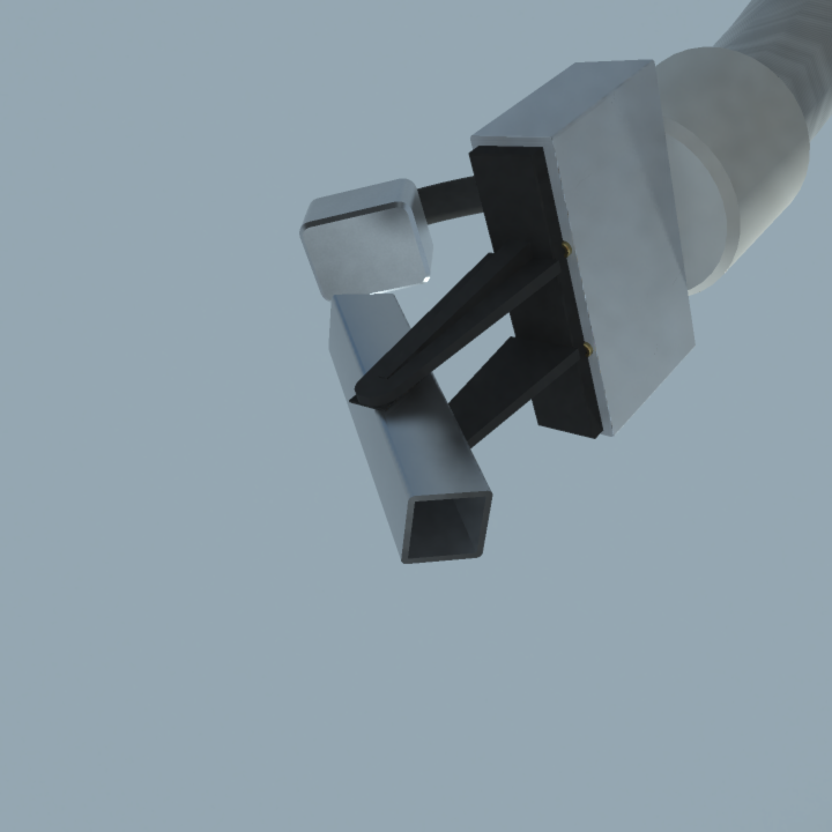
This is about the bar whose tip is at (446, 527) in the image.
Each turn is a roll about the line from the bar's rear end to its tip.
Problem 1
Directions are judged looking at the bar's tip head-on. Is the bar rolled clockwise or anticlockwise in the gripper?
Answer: Clockwise

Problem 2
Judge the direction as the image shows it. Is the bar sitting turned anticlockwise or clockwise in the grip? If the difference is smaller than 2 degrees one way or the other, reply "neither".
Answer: Clockwise
